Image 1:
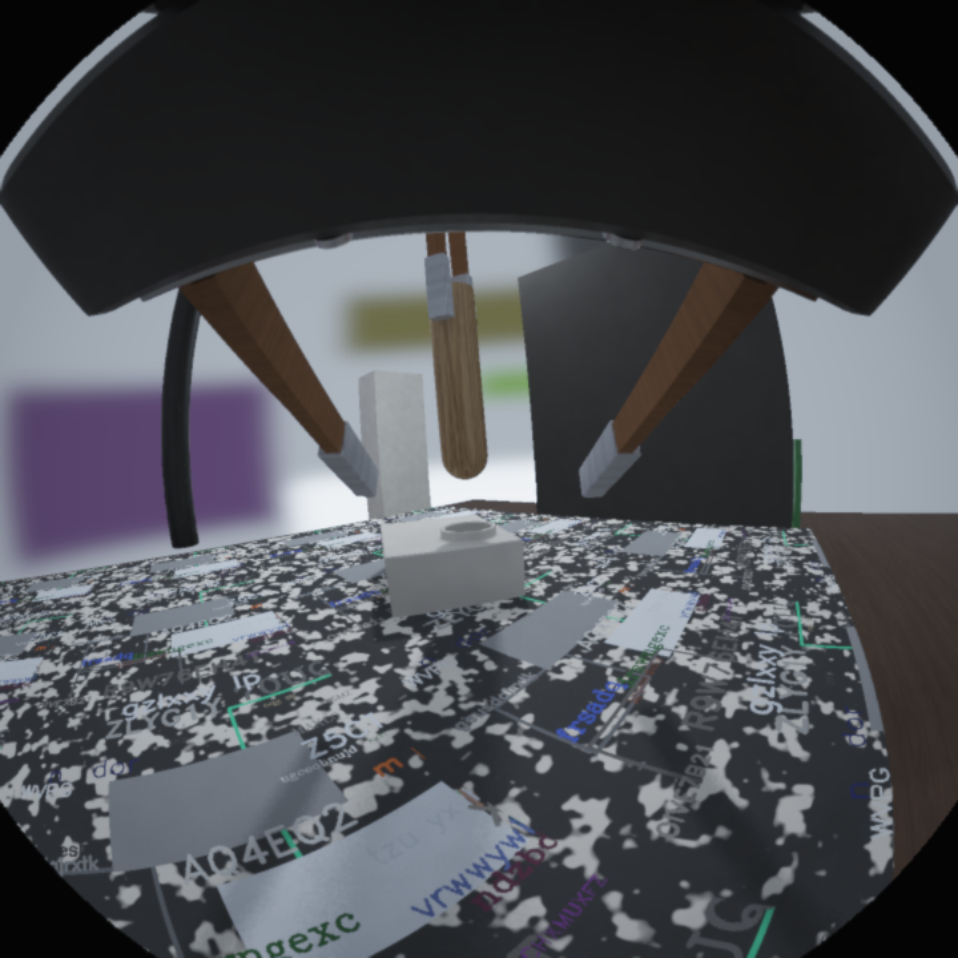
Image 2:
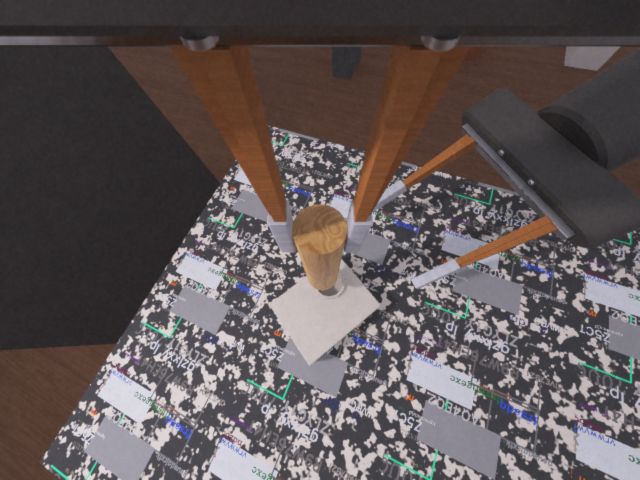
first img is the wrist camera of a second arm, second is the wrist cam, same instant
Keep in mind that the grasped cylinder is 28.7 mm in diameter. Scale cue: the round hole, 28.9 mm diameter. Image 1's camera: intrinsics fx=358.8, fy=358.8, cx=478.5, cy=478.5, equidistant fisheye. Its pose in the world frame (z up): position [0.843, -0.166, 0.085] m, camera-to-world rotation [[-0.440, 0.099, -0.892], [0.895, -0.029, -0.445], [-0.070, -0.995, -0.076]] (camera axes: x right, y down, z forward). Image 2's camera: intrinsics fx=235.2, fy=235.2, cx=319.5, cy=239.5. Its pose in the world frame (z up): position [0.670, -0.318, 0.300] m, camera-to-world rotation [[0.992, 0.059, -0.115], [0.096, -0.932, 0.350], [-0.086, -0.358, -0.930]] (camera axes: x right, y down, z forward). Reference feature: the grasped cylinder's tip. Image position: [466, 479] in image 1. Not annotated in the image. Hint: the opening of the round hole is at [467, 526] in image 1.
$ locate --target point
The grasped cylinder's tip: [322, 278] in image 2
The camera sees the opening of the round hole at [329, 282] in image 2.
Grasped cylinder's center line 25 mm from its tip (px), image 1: [463, 439]
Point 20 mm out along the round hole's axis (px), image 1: [465, 493]
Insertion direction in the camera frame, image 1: [0.07, 0.99, 0.08]
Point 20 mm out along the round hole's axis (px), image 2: [328, 279]
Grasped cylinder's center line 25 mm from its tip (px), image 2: [322, 272]
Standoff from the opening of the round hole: 28.2 mm
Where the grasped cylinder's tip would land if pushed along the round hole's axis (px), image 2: [324, 283]
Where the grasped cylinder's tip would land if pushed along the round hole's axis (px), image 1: [470, 524]
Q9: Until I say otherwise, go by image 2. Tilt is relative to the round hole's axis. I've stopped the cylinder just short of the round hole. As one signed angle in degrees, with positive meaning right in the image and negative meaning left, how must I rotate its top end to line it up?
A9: -4°
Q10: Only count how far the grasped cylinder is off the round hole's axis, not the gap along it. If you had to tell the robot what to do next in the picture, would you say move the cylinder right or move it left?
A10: I'd say move it right.
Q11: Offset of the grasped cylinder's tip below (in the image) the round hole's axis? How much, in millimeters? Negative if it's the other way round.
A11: +0.6
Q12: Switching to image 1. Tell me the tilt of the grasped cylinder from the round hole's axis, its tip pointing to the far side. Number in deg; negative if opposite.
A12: +3
